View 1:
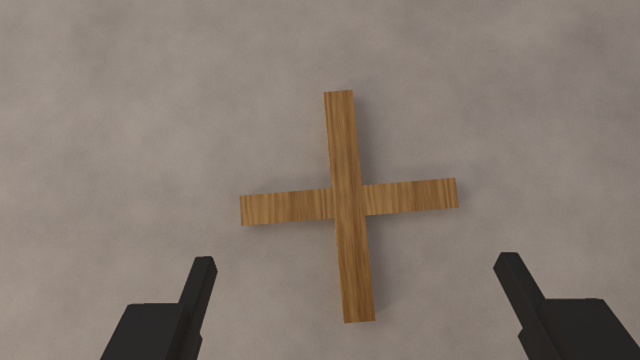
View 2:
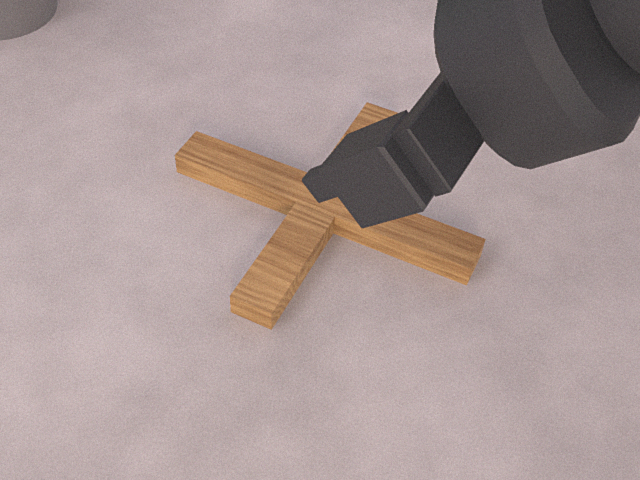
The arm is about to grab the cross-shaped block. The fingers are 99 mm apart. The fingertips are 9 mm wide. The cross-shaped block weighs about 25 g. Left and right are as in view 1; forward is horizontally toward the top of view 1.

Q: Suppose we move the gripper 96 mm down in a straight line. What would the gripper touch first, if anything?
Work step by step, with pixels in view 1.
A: Path of the gripper's tip: (354, 260) to (341, 241)
Height above the table: 77 mm to -19 mm
After 75 mm, a finger hits the table at (436, 249).
Answer: The table
